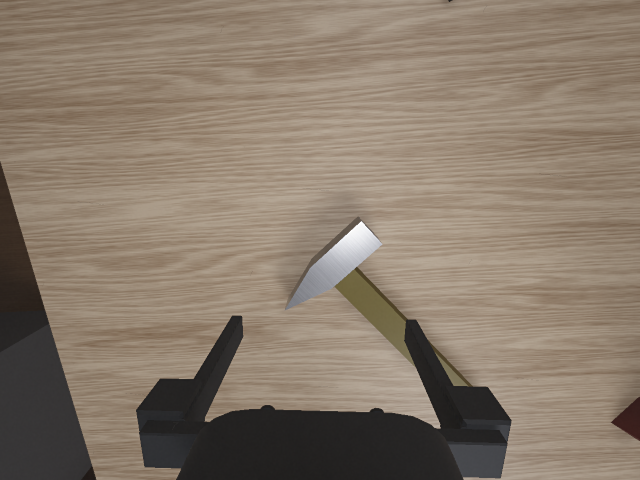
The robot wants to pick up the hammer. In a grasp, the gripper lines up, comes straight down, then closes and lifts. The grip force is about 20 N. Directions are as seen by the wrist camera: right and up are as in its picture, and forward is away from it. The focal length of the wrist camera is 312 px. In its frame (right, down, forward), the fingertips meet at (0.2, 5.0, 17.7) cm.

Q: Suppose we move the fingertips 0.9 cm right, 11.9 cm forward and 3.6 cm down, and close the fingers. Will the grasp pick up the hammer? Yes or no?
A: No

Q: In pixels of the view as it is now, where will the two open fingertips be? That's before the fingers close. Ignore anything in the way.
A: (283, 329) and (380, 332)

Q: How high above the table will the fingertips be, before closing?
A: 1.7 cm

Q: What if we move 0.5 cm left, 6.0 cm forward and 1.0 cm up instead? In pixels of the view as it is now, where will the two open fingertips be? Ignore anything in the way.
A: (255, 292) and (377, 294)

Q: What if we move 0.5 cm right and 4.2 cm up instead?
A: (251, 252) and (413, 255)
